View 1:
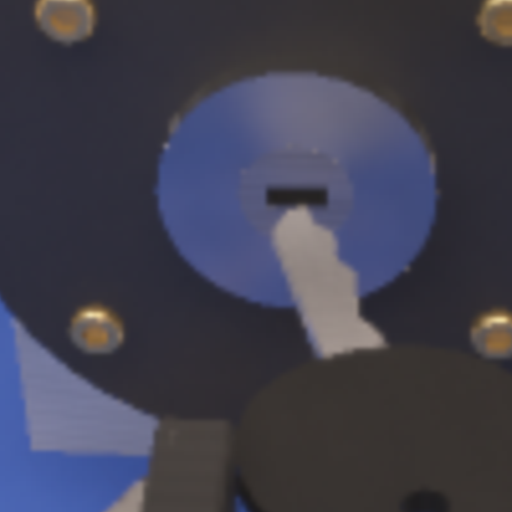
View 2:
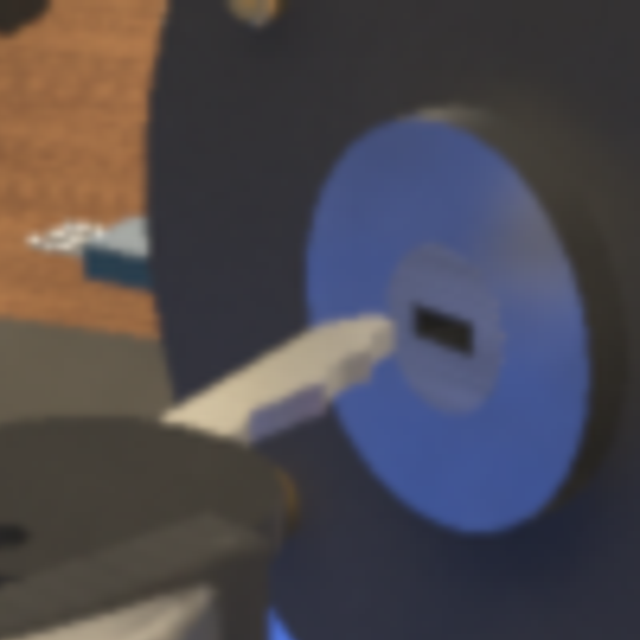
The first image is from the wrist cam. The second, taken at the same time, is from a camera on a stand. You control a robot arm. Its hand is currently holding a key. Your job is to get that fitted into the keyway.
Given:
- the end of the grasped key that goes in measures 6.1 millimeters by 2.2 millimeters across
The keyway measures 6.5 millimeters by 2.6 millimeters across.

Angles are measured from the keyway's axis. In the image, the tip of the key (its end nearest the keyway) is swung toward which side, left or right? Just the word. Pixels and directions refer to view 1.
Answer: left
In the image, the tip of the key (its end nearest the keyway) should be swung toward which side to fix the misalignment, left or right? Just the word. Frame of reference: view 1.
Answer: right
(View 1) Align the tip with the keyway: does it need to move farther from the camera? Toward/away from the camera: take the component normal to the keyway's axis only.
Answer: Yes
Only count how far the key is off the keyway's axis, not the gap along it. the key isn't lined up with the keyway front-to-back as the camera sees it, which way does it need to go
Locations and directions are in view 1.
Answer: back, away from the camera
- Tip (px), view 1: (297, 217)
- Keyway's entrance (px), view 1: (296, 196)
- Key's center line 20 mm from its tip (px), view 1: (345, 333)
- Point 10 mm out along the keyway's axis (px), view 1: (291, 248)
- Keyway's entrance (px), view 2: (443, 329)
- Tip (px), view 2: (382, 333)
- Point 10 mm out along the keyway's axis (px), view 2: (340, 364)
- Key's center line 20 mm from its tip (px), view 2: (226, 426)
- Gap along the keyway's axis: 6.5 mm
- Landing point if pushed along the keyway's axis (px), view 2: (448, 311)
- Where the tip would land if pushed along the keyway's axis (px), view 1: (300, 184)
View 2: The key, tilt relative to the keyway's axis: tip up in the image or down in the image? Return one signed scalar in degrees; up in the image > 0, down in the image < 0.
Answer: 7
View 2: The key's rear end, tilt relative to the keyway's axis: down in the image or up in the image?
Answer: Down
